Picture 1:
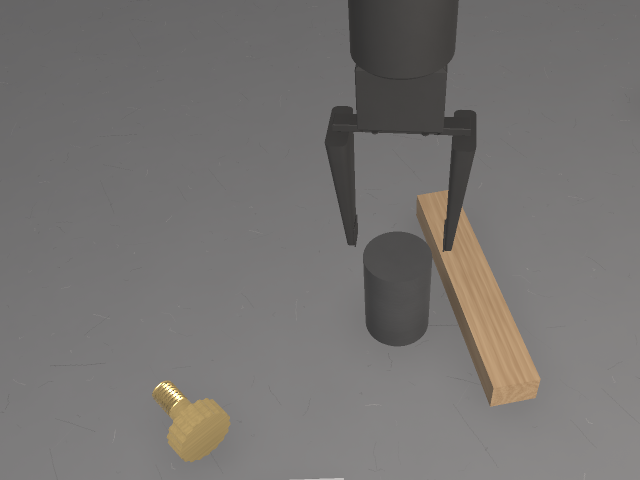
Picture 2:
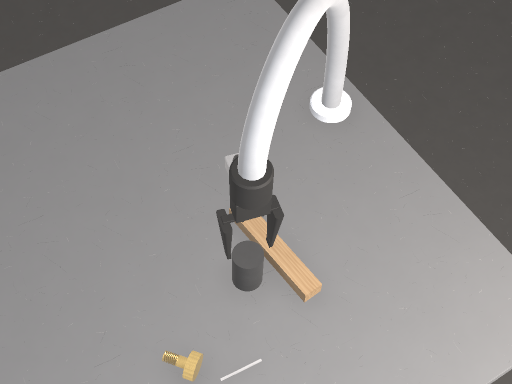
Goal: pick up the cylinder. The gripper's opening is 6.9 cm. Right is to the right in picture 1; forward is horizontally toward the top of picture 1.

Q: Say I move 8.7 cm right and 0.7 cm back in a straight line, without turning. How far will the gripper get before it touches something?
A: All the way
